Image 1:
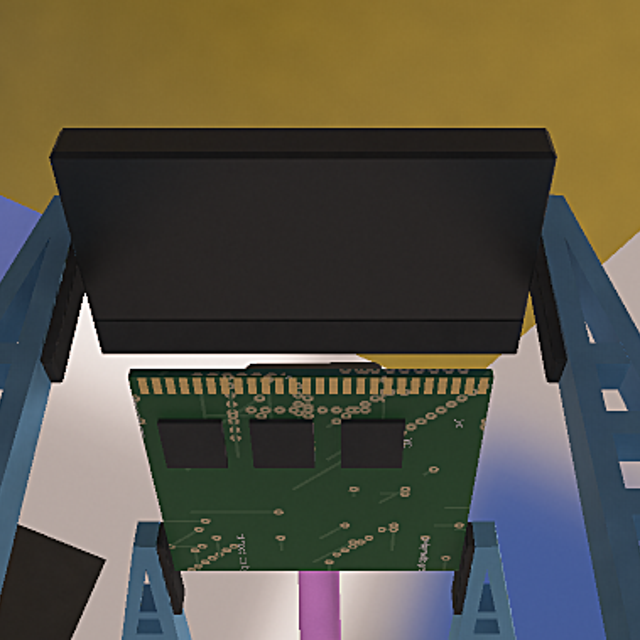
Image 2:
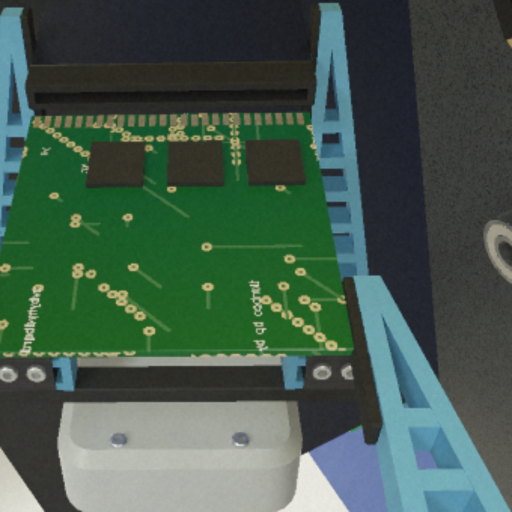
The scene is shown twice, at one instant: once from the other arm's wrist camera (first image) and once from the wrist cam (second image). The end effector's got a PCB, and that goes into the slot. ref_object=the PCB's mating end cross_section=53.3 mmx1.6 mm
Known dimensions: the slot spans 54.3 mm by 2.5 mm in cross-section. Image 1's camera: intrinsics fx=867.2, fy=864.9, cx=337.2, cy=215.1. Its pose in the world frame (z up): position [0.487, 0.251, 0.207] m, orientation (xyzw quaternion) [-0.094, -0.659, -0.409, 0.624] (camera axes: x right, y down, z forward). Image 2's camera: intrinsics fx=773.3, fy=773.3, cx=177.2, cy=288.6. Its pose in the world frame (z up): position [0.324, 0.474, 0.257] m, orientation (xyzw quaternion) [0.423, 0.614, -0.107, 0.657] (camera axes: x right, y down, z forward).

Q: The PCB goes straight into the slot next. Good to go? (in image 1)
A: Yes. It's lined up and straight, so guide it straight in.
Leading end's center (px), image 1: (310, 372)
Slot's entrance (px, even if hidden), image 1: (309, 340)
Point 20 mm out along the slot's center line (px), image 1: (312, 425)
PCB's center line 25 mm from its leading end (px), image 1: (313, 469)
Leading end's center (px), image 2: (170, 117)
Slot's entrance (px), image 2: (170, 96)
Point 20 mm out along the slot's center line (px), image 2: (169, 159)
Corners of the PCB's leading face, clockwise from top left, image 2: (35, 115), (305, 111), (305, 118), (36, 122)
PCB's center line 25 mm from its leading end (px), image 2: (168, 202)
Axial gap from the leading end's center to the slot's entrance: 7.0 mm
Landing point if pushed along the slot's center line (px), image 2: (170, 96)
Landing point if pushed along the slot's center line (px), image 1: (309, 340)
